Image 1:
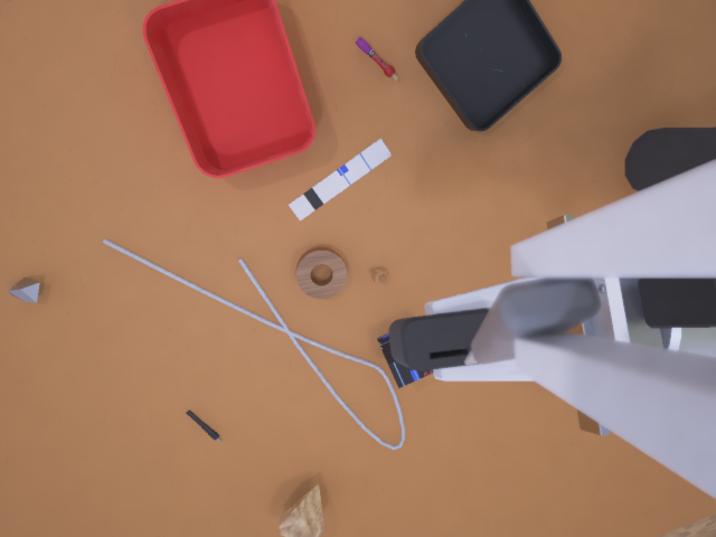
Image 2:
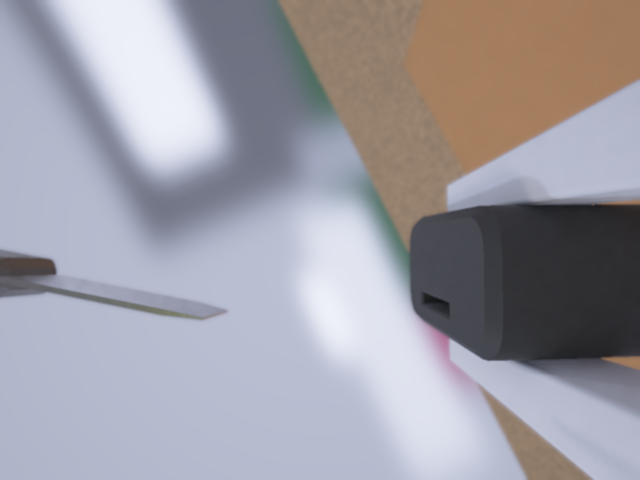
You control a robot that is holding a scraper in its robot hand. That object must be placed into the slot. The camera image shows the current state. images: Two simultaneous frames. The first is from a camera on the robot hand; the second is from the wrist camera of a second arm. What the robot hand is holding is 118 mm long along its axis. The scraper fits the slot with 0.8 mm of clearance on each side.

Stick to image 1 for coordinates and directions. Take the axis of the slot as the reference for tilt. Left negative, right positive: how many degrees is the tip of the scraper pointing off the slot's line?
12°
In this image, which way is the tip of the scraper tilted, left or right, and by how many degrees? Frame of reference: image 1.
Right, 12 degrees
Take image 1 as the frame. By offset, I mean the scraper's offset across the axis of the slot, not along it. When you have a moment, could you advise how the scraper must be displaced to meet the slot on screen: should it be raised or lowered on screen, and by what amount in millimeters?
Raised, 0.6 mm
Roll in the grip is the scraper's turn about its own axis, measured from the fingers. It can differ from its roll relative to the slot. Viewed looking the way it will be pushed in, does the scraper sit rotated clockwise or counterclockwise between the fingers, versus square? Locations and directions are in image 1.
counterclockwise
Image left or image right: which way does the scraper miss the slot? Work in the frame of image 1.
Image right
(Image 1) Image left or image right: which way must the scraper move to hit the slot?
Image left
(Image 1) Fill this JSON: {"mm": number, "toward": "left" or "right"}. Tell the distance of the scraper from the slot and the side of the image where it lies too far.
{"mm": 3.3, "toward": "right"}
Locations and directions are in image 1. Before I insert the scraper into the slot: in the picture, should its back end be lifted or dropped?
Dropped
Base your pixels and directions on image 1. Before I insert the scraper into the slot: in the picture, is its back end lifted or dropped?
Lifted
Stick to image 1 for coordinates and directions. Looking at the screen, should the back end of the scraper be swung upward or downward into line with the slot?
downward
